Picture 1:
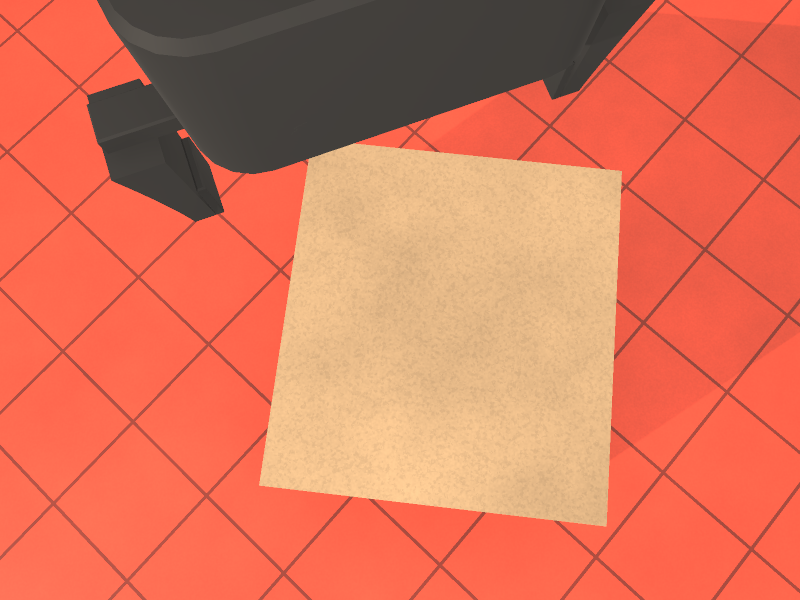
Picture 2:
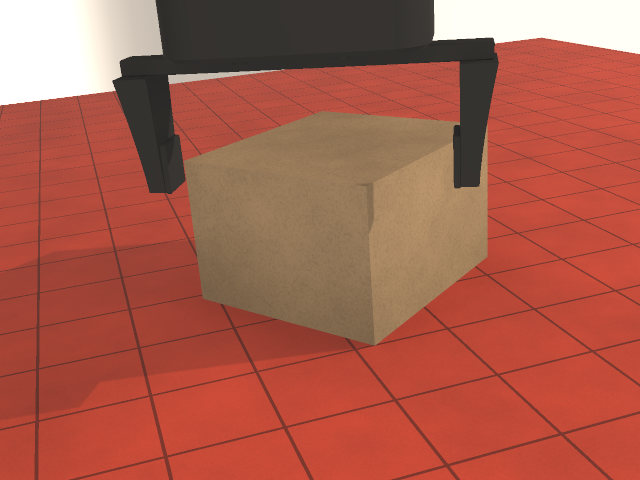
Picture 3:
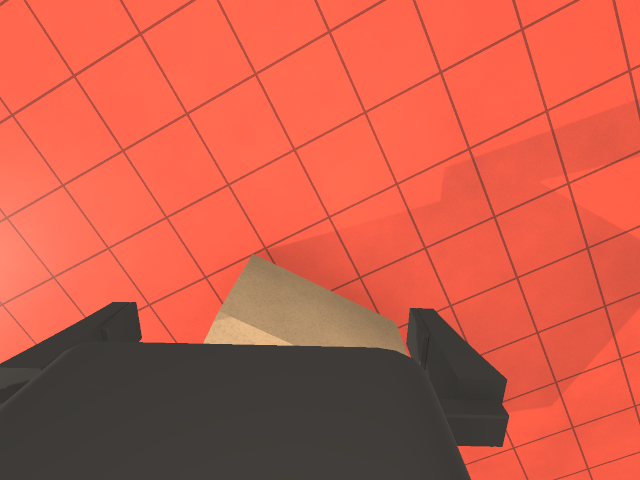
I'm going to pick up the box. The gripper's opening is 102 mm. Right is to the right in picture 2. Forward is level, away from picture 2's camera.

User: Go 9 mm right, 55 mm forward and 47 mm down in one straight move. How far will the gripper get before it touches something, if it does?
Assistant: About 30 mm
